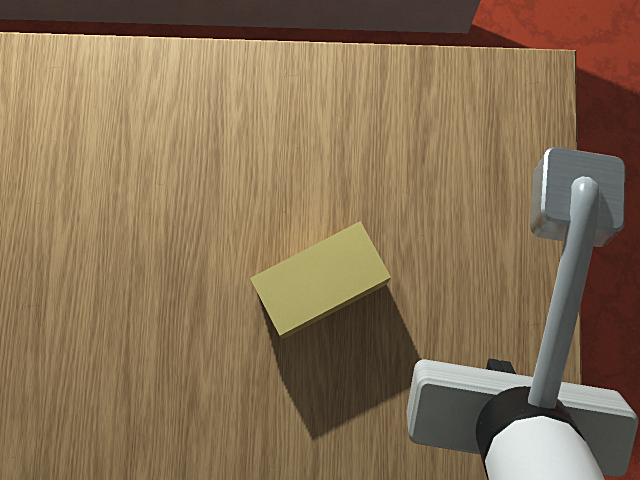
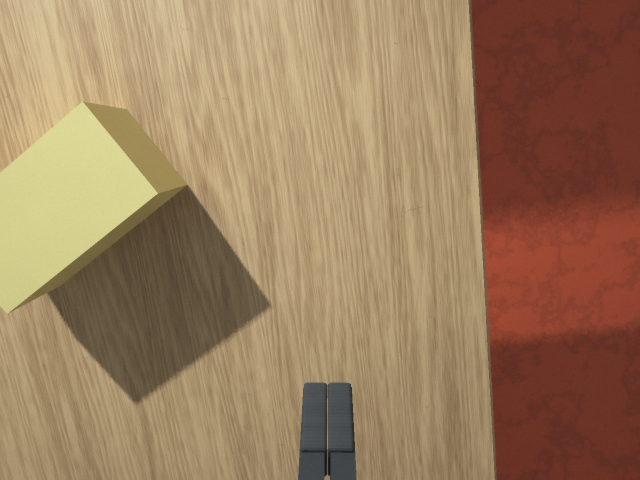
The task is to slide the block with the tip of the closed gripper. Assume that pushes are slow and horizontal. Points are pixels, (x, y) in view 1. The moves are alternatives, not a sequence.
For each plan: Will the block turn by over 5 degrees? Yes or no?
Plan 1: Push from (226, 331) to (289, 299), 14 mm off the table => No
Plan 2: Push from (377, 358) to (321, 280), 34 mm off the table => No
